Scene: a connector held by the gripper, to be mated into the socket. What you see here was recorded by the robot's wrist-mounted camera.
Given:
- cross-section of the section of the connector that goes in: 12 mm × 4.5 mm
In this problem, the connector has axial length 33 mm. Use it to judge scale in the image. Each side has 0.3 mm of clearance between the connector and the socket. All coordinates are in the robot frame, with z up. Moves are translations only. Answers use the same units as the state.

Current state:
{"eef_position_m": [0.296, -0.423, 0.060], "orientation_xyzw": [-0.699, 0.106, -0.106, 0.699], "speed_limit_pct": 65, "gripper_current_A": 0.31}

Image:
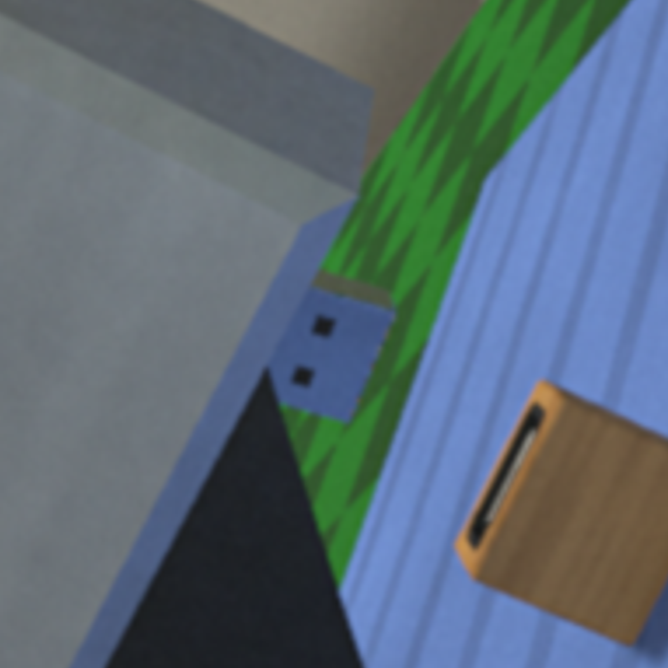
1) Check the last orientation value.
[-0.699, 0.106, -0.106, 0.699]

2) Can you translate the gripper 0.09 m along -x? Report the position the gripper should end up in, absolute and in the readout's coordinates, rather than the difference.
[0.206, -0.423, 0.060]
